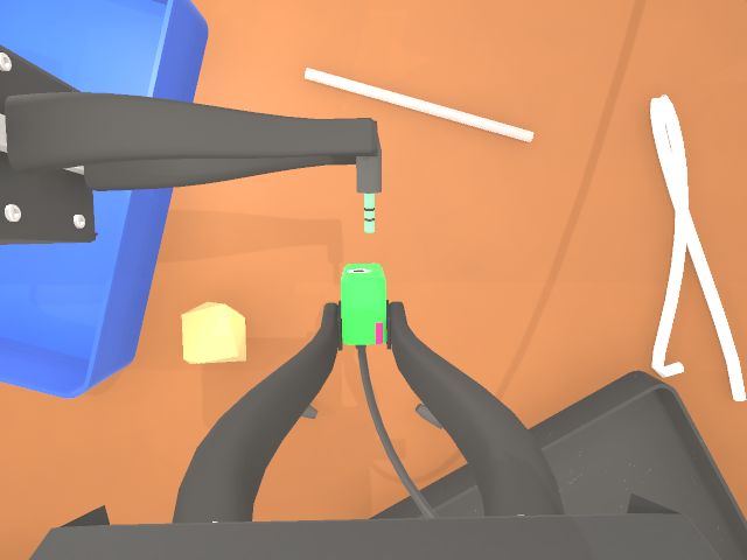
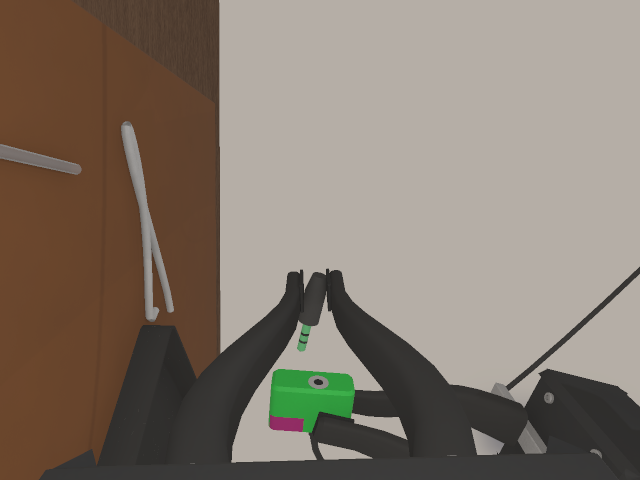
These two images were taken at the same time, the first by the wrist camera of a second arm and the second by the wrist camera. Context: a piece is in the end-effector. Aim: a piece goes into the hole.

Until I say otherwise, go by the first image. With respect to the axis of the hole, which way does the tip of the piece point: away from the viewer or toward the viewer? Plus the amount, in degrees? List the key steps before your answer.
If it were straight, the piece would be seen about 86° from end-on
It's seen about 78° from end-on
Its rear end leans 86 - 78 = 8° toward the viewer, so its tip points away from the viewer
Answer: away, 8 degrees
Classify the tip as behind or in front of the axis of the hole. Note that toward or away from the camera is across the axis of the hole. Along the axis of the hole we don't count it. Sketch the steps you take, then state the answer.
The first image: tip at (369, 232), hole at (359, 271)
The second image: tip at (300, 349), hole at (318, 382)
Let g be the gap along the axis, d the offset away from the first image's camera, and s the offset to the right in the first image
s ≈ 3.9 mm
In the first image it looks 13.3 mm out along the axis: 0.99 g + 0.15 d = 13.3
In the second image it looks -8.7 mm across the axis (right is positive): -1.0 d - 0.09 s = -8.7
Solving: g = 12.2 mm, d = 8.3 mm
Answer: behind
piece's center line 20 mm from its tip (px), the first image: (369, 173)
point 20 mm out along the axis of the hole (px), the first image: (357, 210)
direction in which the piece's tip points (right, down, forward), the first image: [0.02, 0.95, 0.30]
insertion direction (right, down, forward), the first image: [0.02, 0.98, 0.18]
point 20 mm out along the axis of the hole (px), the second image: (323, 340)
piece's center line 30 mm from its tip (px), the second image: (317, 284)
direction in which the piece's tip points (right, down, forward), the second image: [-0.22, 0.92, 0.31]
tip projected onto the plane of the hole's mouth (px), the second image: (298, 374)
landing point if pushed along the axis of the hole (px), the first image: (370, 267)
